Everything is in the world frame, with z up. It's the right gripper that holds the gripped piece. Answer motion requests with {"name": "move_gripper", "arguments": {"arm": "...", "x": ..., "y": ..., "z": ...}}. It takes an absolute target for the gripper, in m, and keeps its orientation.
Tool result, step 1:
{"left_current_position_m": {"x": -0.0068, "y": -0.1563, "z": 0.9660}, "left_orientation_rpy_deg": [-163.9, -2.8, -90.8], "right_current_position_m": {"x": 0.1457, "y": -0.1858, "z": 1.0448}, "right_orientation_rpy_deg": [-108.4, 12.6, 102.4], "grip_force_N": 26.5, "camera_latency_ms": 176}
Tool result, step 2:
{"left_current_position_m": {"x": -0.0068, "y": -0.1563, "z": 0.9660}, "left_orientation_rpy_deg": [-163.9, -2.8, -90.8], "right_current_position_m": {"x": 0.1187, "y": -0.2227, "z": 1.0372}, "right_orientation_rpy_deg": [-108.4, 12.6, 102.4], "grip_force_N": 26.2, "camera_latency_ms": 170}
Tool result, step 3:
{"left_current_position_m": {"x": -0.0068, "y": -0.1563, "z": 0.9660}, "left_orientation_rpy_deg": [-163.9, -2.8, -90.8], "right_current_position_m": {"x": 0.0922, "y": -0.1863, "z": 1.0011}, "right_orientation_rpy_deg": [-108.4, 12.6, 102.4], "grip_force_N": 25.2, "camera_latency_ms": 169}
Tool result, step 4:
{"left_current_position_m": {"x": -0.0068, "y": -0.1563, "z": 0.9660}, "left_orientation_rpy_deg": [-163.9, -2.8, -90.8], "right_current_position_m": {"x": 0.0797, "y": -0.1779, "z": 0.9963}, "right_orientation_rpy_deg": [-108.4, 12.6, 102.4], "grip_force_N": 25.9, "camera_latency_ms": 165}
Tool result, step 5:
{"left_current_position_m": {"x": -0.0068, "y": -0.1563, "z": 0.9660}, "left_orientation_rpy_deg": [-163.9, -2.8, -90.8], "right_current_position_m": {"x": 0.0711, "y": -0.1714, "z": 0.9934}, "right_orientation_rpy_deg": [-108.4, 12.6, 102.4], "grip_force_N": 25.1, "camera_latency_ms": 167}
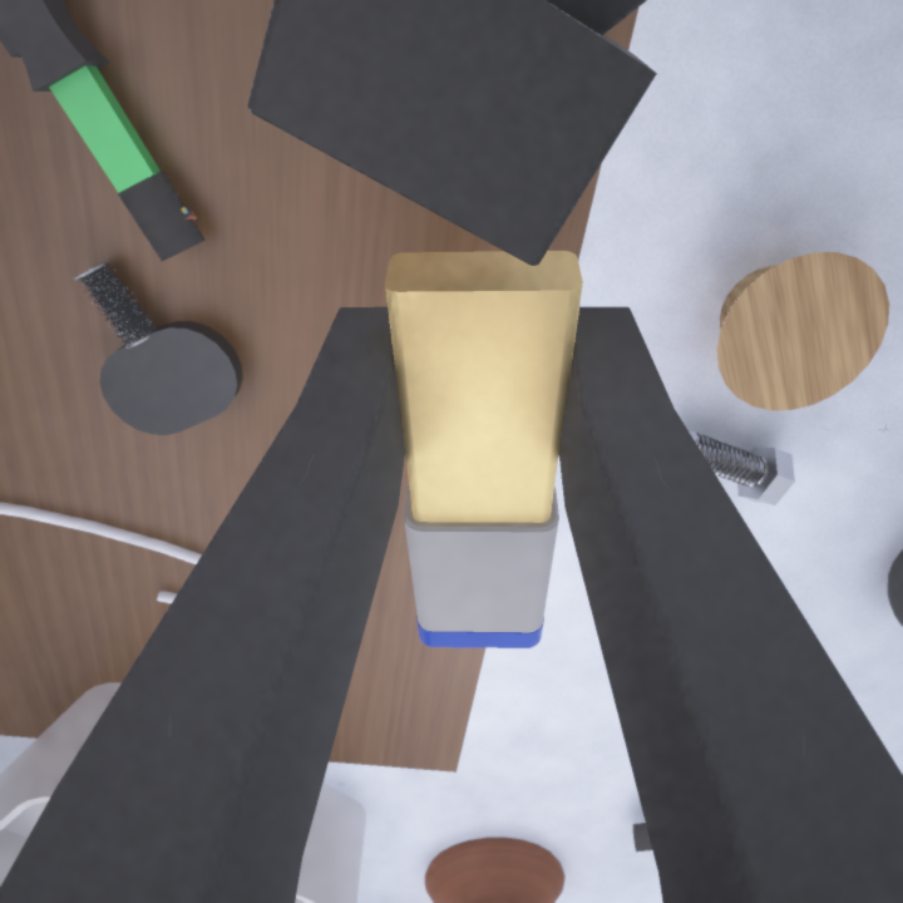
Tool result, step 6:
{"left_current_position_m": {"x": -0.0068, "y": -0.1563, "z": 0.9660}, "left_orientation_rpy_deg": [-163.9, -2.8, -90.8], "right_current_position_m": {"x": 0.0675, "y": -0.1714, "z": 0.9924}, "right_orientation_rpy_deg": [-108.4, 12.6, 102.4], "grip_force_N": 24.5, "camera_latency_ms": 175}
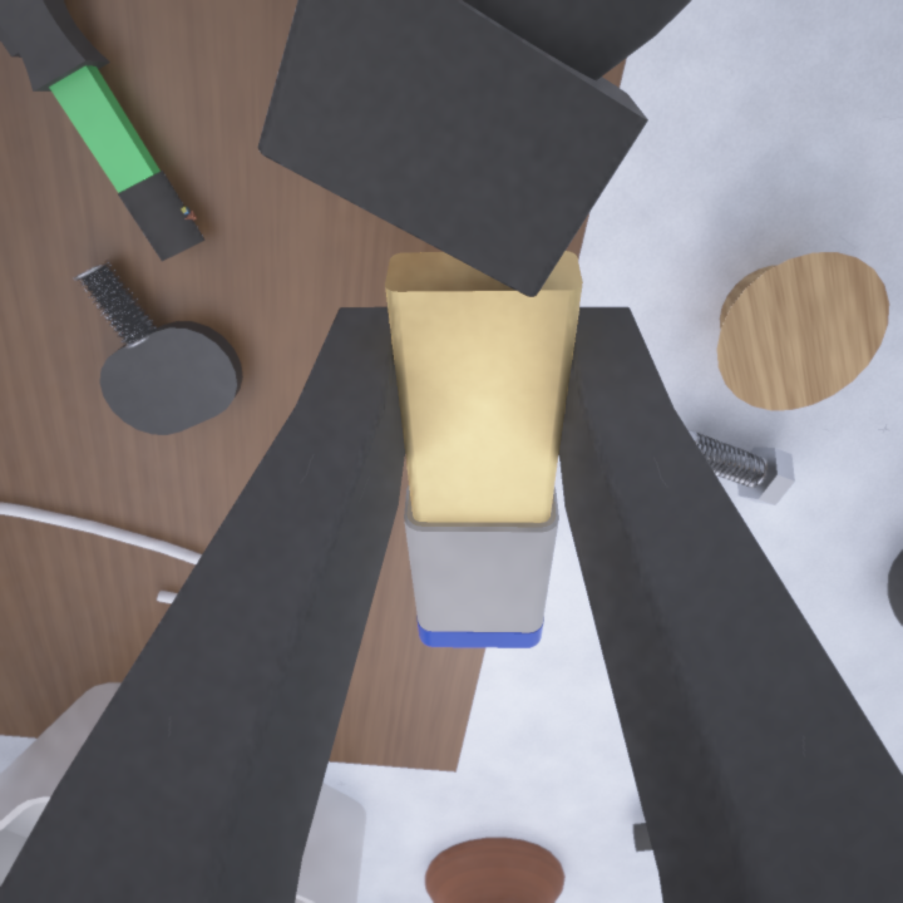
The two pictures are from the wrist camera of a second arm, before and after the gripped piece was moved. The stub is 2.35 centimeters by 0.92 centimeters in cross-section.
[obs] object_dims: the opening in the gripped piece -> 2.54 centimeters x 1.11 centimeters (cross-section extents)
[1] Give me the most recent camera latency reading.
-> 175 ms
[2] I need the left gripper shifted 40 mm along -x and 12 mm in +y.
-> {"name": "move_gripper", "arguments": {"arm": "left", "x": -0.0468, "y": -0.1443, "z": 0.9660}}
